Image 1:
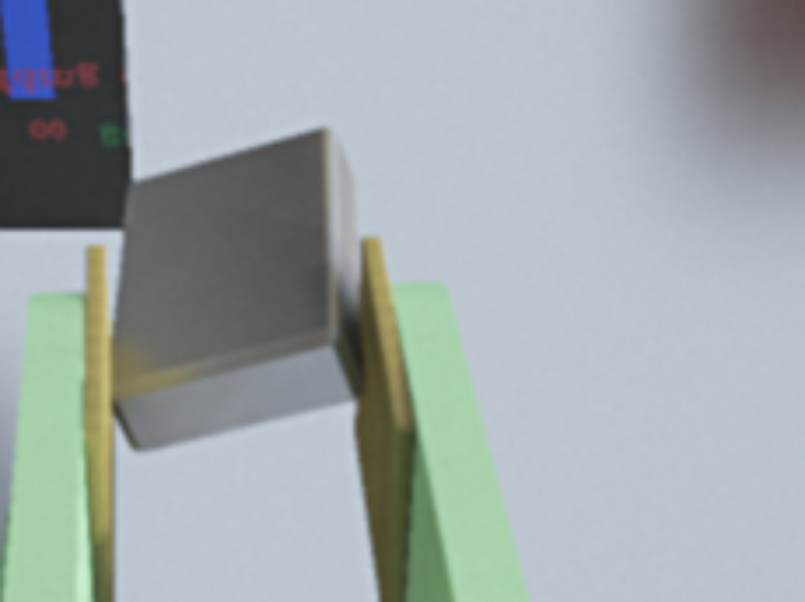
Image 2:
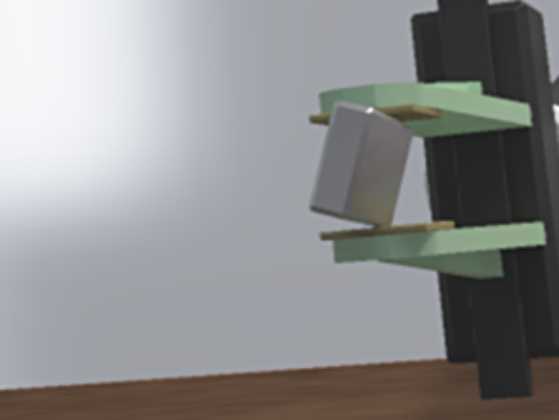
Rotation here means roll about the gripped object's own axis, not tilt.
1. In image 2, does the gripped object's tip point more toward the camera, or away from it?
Toward
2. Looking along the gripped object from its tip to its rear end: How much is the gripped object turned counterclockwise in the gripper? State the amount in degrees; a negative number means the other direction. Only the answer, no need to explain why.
-19
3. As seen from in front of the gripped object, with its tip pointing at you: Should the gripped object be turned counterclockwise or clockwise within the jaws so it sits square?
Counterclockwise
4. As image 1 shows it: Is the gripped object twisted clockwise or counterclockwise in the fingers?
Counterclockwise
